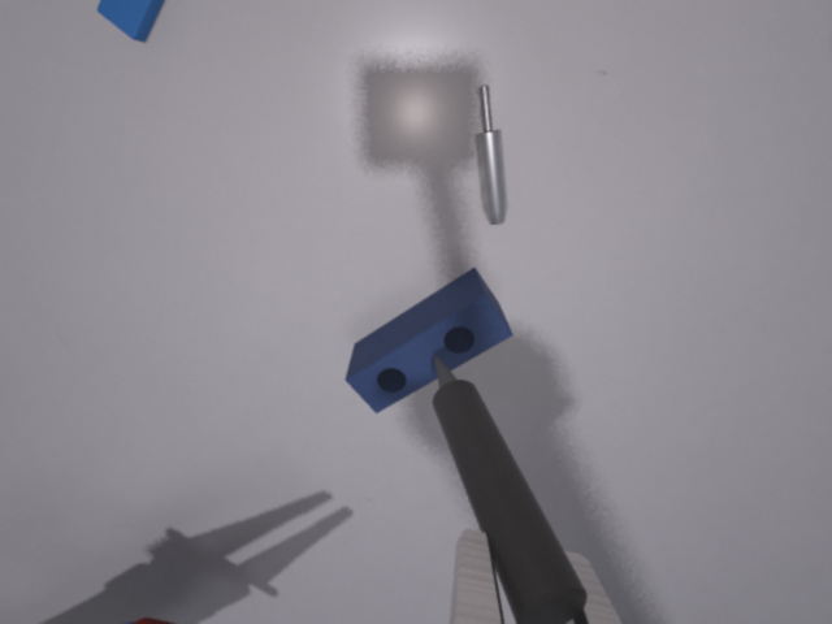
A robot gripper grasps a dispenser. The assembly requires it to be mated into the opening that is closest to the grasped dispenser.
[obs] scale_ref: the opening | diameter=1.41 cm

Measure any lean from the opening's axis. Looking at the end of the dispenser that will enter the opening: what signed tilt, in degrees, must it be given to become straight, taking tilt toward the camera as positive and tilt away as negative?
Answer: -7°

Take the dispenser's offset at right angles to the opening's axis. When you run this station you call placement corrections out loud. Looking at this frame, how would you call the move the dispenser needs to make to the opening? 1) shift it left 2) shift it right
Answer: 2

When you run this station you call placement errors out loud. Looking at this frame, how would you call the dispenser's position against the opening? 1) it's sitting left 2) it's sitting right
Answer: 1

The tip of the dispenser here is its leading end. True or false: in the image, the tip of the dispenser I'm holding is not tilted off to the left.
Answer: False

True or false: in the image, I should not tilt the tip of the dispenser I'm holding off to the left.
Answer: True

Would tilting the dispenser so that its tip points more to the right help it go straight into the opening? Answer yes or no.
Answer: yes

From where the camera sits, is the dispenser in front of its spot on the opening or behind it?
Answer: behind

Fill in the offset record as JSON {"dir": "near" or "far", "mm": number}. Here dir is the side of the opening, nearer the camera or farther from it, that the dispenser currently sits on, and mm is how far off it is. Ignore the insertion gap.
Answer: {"dir": "far", "mm": 4.3}
